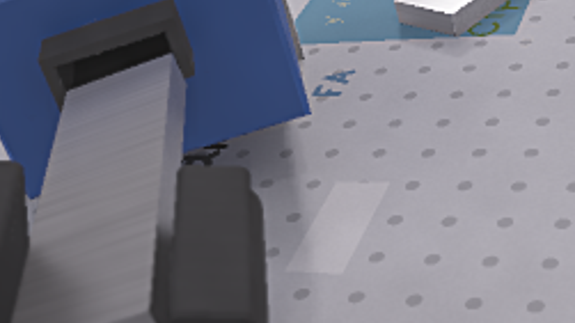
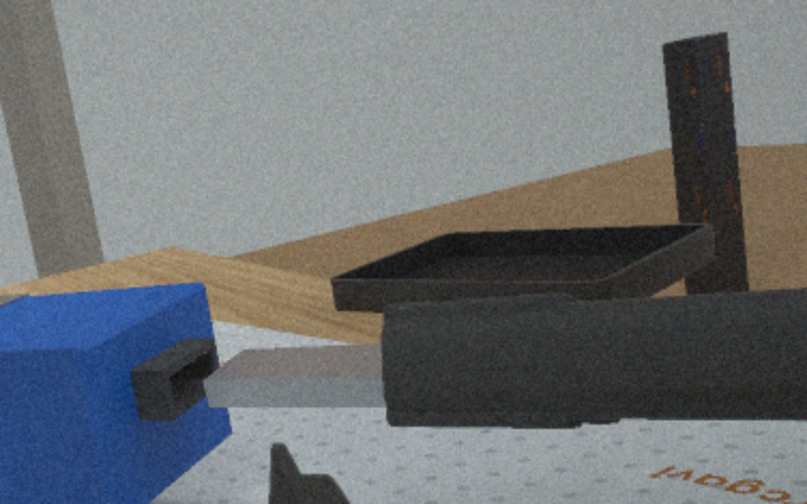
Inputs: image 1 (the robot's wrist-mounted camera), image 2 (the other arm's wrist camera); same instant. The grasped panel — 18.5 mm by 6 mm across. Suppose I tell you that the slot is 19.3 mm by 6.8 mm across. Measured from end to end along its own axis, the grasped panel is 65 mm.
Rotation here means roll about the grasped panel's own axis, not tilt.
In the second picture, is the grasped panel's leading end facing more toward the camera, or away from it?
away
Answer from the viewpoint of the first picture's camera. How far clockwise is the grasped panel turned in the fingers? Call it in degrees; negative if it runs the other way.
-23
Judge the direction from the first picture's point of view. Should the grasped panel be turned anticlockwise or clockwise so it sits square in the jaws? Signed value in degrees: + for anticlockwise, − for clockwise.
-23
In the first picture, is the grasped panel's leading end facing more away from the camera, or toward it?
away
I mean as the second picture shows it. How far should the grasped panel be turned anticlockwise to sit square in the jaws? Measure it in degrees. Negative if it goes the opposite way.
-23
